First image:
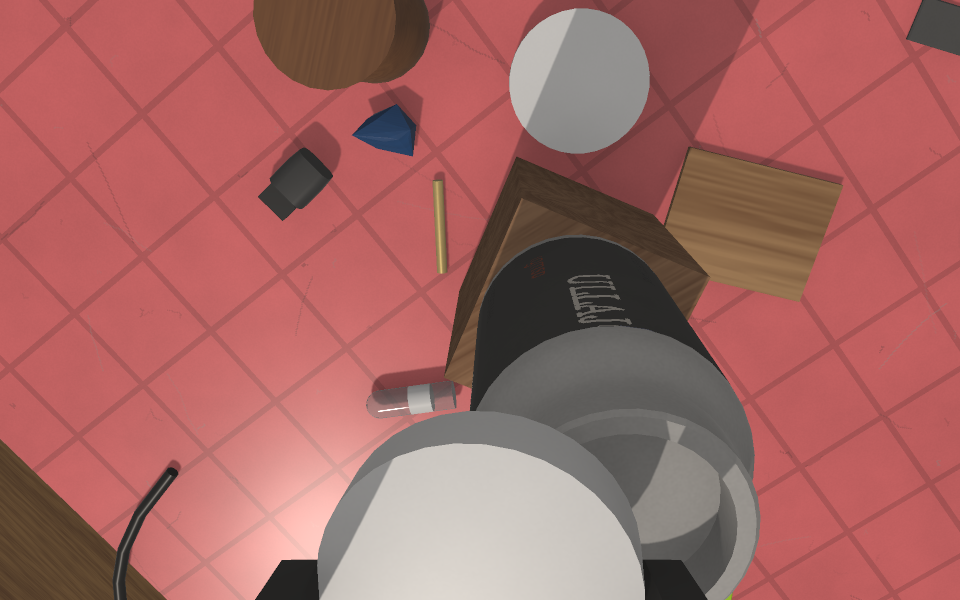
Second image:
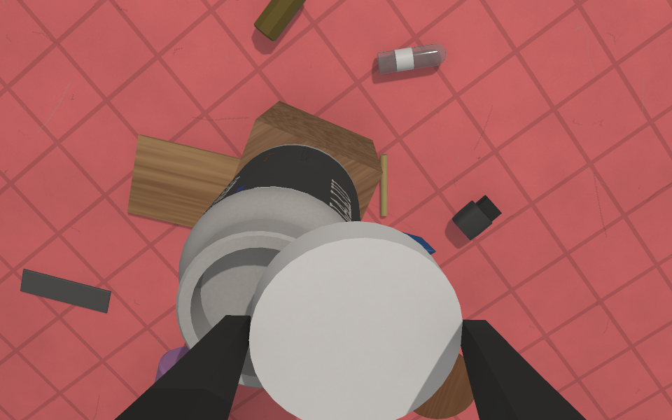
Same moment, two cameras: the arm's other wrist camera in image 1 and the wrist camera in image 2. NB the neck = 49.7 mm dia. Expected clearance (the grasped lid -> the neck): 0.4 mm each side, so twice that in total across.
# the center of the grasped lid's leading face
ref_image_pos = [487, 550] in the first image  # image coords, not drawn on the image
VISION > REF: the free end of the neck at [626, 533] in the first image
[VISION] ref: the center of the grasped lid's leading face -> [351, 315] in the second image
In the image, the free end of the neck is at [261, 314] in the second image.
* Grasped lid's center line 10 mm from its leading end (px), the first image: [479, 583]
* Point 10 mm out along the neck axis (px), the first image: [634, 566]
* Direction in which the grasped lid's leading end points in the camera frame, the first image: [0.14, -0.28, 0.95]
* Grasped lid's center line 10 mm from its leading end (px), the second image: [356, 332]
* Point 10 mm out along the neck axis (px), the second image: [256, 331]
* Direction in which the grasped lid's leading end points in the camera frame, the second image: [-0.10, -0.30, 0.95]
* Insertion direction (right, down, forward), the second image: [0.01, -0.28, 0.96]
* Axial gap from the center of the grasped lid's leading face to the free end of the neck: 3 mm
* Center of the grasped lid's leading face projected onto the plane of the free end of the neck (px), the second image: [351, 309]
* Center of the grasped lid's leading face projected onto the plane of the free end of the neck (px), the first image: [487, 540]

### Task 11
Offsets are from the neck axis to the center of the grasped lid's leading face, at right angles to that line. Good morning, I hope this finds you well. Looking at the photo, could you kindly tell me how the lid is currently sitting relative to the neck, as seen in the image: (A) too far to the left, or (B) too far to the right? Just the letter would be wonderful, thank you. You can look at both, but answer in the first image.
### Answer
A

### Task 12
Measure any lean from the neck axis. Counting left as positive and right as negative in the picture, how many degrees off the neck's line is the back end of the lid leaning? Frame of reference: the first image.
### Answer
6°

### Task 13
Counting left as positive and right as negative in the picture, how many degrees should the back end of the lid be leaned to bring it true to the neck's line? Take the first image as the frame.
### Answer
-6°

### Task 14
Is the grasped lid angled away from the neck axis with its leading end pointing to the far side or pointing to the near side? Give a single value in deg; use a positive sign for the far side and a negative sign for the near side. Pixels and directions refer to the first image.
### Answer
+2

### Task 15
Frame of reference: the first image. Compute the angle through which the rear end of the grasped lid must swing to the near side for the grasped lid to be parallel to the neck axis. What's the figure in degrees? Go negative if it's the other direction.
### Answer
-2

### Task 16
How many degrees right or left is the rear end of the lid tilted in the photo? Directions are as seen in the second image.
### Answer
7° right.

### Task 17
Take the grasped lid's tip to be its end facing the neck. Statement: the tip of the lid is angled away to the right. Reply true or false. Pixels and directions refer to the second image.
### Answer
false
